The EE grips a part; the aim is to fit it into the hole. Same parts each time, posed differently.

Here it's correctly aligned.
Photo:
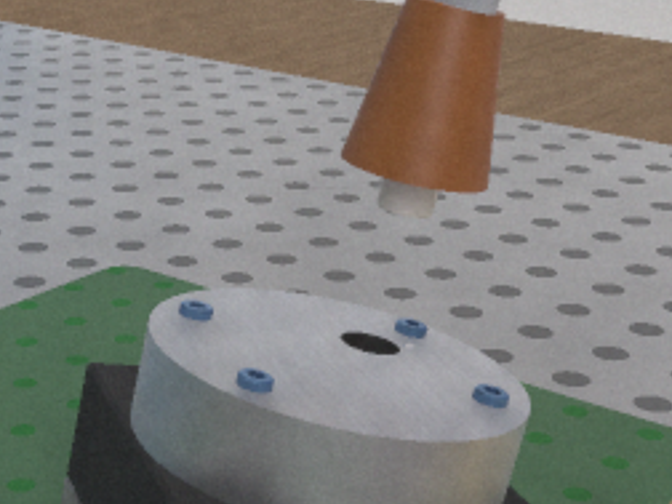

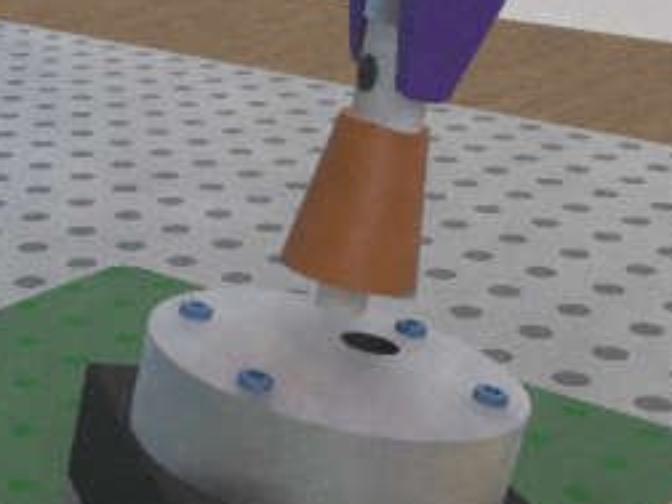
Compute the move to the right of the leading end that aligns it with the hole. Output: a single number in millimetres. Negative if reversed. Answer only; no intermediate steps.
7.8
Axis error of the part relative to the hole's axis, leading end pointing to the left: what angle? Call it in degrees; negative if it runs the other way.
0
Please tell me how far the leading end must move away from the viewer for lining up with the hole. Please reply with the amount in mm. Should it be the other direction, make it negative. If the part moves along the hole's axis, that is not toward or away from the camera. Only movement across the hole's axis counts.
-10.4
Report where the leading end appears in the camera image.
[339, 306]

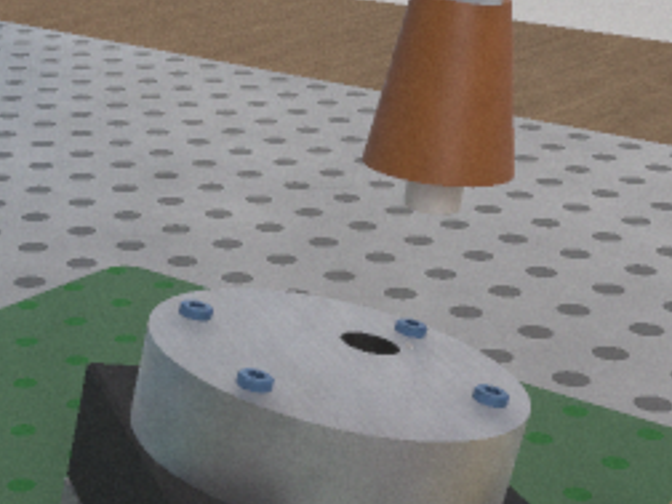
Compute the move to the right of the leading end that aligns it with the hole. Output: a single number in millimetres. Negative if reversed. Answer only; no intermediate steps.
-5.0
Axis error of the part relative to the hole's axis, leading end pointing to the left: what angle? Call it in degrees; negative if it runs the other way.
-6
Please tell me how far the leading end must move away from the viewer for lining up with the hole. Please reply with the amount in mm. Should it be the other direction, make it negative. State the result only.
1.2
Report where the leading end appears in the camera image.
[431, 206]

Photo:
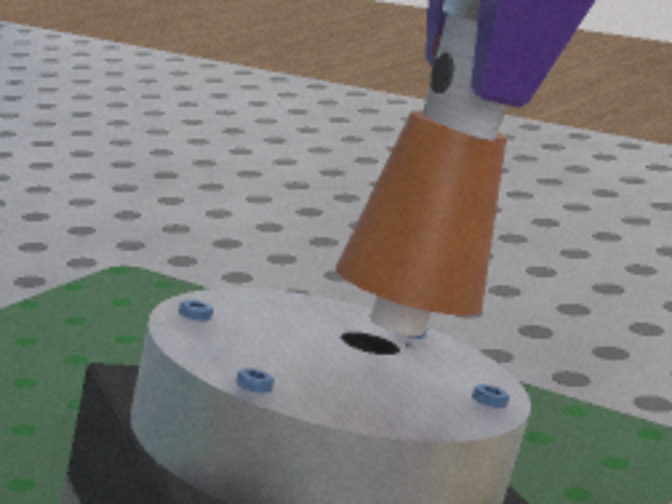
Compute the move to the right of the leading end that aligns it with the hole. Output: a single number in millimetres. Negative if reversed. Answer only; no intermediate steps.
-4.2
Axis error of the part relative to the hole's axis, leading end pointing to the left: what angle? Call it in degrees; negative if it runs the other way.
2
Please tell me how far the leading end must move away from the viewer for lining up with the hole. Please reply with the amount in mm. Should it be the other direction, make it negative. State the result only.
9.6
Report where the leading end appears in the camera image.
[396, 325]

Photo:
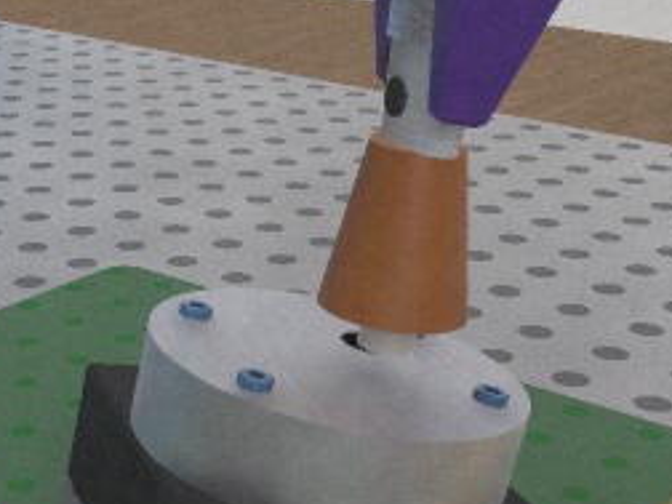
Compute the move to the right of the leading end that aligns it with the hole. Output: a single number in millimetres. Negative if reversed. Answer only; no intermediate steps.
-3.1
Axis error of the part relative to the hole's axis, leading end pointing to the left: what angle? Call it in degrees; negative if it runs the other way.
-5
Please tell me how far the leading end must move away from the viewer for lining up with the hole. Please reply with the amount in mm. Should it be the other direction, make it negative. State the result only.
10.3
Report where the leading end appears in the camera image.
[385, 346]

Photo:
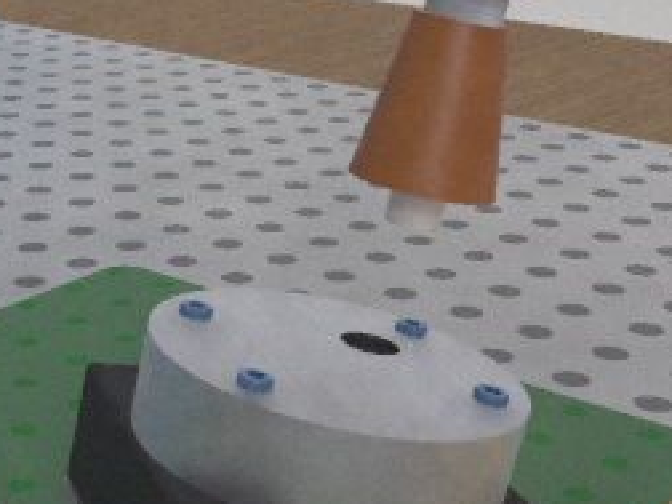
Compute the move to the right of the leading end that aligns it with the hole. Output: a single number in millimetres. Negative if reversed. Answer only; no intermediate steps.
-2.1
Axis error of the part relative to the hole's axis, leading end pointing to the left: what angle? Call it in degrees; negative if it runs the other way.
-1
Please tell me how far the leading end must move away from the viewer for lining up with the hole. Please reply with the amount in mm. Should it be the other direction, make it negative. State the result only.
-0.7
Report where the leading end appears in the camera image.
[411, 224]

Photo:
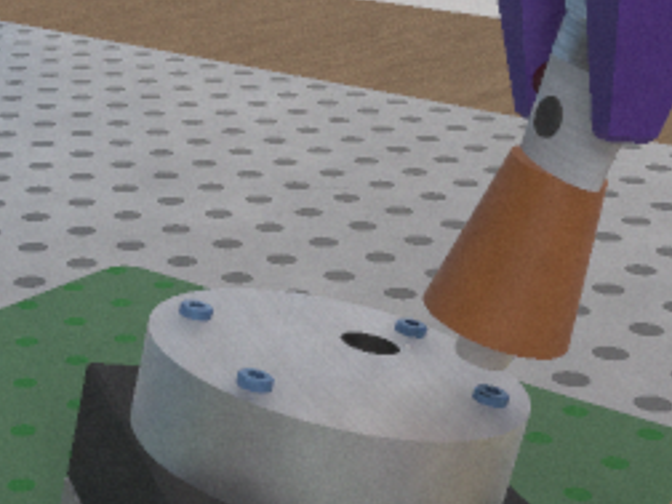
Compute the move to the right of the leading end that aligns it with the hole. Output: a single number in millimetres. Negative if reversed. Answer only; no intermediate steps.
-21.3
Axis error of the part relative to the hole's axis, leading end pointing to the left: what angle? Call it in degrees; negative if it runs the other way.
6
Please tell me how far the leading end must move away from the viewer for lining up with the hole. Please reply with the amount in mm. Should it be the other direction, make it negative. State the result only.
7.9
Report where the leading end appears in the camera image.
[480, 356]
